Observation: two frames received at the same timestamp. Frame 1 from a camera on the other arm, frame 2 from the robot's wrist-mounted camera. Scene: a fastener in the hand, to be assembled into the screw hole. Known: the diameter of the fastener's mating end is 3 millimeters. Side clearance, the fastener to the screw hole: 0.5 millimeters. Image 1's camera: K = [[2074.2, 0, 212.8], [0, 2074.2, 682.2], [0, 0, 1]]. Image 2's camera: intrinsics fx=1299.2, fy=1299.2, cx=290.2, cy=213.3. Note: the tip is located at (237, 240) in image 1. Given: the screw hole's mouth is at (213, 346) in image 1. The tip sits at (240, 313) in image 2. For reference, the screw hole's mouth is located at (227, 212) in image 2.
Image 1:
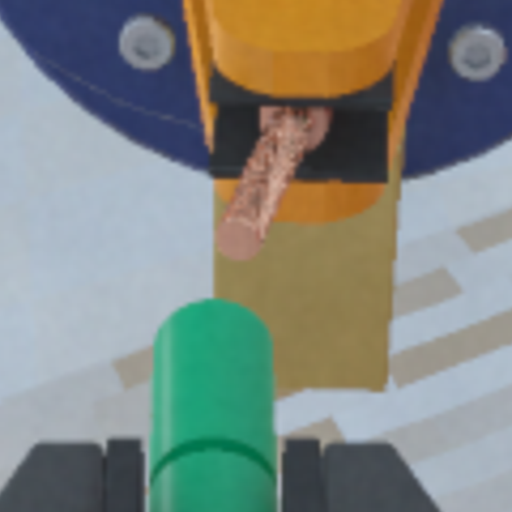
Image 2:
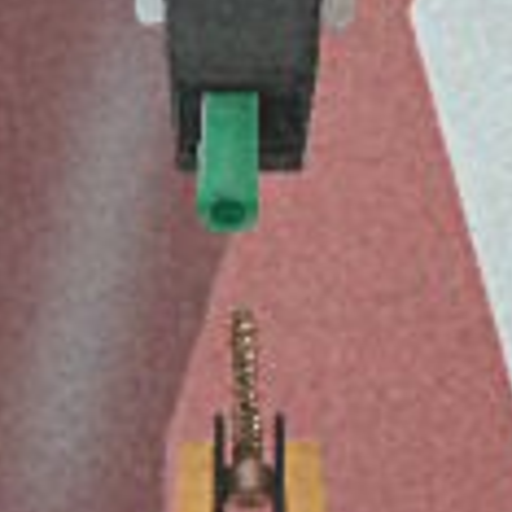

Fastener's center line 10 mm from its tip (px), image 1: (271, 167)
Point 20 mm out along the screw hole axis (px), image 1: (213, 165)
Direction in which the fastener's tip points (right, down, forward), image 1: [-0.23, 0.63, -0.74]
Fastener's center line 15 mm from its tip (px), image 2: (247, 450)
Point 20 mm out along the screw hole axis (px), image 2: (223, 349)
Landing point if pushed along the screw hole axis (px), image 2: (241, 223)
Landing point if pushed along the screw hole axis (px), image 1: (240, 368)
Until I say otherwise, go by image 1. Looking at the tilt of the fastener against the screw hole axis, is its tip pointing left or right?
Left
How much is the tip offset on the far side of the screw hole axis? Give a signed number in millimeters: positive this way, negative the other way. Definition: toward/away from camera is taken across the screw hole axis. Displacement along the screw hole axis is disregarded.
+2
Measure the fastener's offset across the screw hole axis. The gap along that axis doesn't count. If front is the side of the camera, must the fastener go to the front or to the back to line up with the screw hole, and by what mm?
To the front, 2 mm.
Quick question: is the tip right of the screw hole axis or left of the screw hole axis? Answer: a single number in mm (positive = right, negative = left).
+1
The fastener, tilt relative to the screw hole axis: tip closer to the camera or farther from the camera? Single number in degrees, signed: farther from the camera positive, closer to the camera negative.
-3.2
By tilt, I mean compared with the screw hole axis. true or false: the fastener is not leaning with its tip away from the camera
true
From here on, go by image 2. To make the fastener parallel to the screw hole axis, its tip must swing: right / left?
Right
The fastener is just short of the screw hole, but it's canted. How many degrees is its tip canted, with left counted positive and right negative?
+3.2°
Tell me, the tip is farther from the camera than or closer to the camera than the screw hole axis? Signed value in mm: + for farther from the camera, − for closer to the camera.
+1
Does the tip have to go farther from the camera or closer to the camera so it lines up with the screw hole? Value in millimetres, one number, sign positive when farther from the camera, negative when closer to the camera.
-1
